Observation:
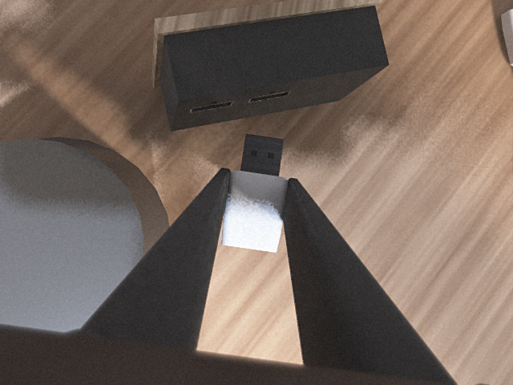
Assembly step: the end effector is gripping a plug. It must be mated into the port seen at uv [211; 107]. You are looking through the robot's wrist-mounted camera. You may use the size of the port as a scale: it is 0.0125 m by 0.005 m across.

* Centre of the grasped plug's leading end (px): [264, 137]
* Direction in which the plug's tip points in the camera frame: [0.14, -0.98, 0.11]
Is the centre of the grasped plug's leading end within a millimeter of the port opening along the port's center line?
No
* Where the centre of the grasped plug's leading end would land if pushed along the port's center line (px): [255, 99]
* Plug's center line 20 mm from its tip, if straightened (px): [278, 200]
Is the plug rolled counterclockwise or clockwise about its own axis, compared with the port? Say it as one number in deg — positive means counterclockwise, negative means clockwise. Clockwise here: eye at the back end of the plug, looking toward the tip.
9
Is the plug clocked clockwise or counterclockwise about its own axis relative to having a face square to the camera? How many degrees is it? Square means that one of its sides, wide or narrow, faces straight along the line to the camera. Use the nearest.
2° clockwise
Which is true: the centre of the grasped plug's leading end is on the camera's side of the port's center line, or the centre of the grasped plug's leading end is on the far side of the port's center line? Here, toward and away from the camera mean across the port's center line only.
Far side
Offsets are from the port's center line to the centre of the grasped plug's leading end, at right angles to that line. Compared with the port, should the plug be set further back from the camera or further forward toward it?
Further forward
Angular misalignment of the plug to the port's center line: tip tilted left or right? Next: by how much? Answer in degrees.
21° right
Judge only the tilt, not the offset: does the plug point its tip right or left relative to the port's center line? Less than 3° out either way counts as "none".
Right
